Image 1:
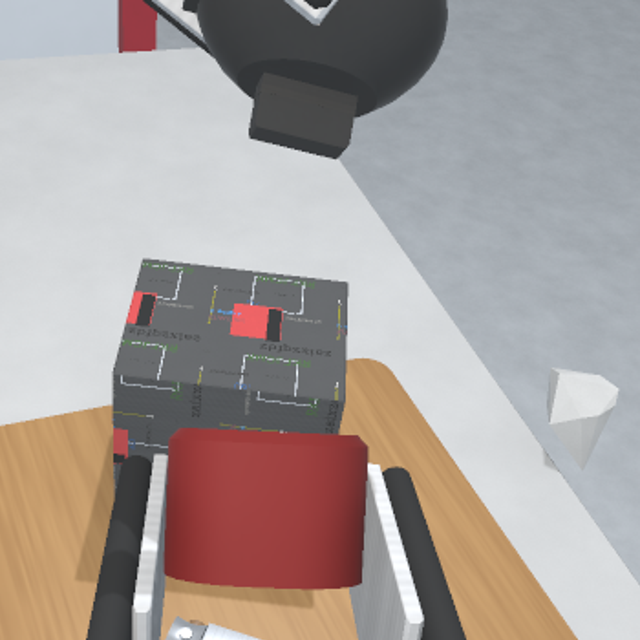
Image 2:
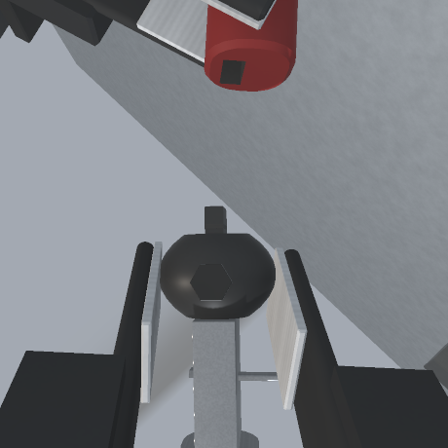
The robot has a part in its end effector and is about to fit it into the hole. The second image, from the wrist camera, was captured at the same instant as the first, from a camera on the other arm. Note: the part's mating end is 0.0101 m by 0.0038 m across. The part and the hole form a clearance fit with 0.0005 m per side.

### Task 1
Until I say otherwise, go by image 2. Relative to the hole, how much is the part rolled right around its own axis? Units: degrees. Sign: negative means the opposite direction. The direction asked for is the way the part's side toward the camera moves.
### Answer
-8
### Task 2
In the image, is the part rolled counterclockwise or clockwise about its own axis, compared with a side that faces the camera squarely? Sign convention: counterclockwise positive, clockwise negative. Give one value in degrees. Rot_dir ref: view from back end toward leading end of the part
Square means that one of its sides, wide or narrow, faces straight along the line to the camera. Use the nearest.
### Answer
5
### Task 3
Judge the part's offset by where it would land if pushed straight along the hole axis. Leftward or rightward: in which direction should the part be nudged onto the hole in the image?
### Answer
Rightward
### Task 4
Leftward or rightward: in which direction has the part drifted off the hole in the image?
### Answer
Leftward
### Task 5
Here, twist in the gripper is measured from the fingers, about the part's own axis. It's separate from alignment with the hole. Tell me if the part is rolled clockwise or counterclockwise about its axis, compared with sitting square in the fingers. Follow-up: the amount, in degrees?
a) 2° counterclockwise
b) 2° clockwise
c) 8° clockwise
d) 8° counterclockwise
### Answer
d
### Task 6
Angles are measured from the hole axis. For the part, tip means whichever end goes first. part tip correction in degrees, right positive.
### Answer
4
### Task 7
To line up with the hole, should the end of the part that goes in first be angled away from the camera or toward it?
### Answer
away
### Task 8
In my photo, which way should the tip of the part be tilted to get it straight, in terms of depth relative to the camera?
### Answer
Away from the camera
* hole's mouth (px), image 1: (280, 432)
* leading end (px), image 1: (297, 143)
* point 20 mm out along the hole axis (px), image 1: (289, 244)
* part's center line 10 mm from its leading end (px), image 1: (314, 50)
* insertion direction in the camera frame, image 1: [-0.04, 1.00, 0.06]
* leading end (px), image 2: (215, 207)
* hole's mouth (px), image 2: (232, 72)
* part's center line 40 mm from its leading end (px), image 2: (219, 397)
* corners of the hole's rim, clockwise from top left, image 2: (223, 59), (246, 61), (240, 84), (219, 83)
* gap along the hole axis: 30 mm
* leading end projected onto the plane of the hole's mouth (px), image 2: (223, 72)
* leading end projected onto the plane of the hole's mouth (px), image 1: (283, 432)
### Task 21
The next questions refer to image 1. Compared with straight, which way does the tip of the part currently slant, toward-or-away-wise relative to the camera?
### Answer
Toward the camera
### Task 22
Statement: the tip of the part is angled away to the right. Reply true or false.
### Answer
false
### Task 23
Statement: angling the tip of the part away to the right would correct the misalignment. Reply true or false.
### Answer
true
